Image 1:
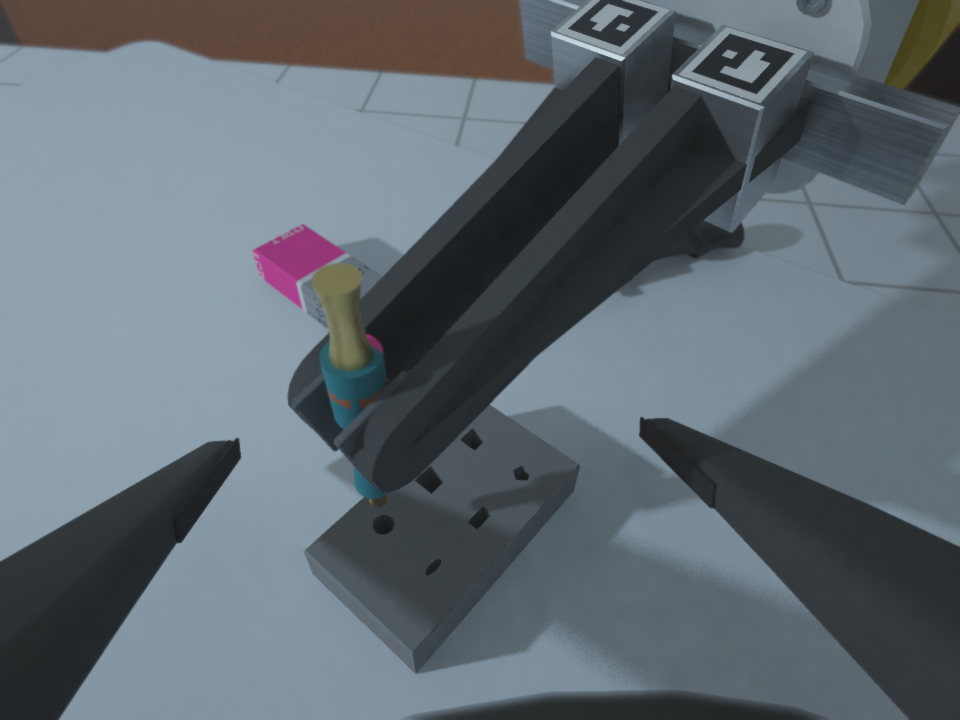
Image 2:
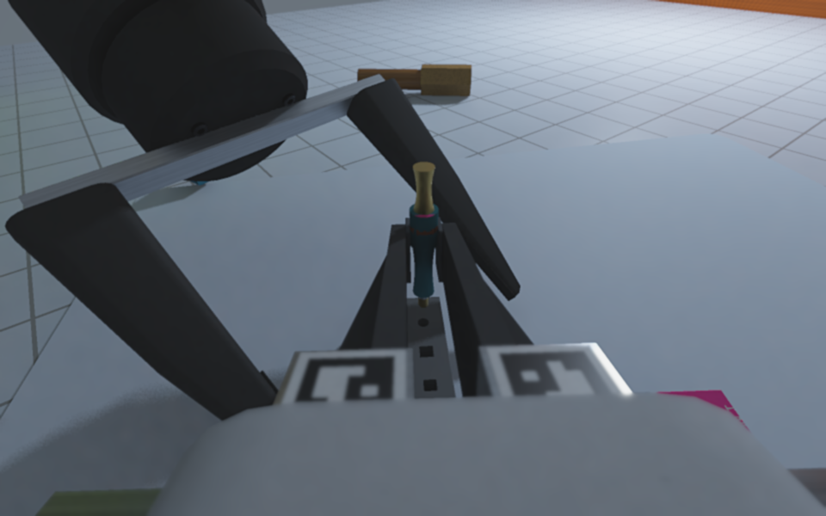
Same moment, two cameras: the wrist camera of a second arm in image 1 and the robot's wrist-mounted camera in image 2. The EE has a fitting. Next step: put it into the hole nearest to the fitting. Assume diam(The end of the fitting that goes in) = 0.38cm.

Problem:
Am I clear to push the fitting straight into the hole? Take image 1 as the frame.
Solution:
Yes. It's lined up and straight, so slide it straight in.
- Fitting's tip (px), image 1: (379, 500)
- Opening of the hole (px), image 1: (383, 524)
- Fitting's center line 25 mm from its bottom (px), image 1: (364, 420)
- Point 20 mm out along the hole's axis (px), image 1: (373, 469)
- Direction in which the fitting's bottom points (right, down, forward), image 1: [-0.02, 0.67, 0.74]
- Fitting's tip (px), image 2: (423, 305)
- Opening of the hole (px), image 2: (423, 322)
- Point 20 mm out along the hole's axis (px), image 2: (423, 283)
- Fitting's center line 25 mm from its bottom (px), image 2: (423, 250)
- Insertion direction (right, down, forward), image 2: [0.01, 0.78, 0.62]
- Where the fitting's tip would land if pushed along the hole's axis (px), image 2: (423, 322)
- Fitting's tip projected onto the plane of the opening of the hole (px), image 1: (384, 523)
